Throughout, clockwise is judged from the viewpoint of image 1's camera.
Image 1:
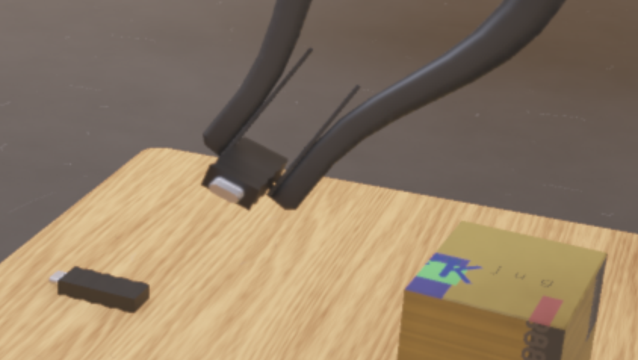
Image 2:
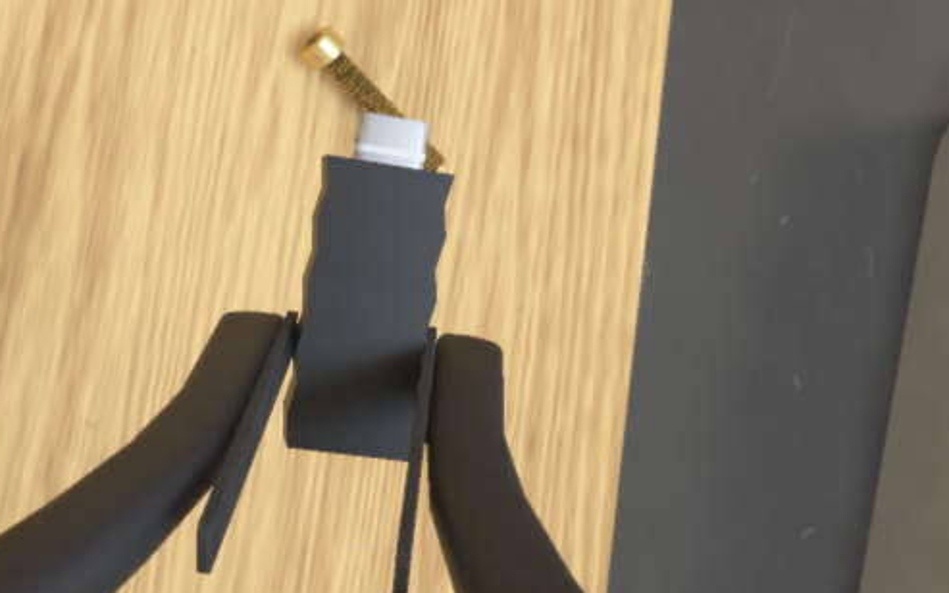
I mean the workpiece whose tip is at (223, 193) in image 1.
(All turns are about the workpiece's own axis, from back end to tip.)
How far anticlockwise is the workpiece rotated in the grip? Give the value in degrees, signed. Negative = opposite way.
14
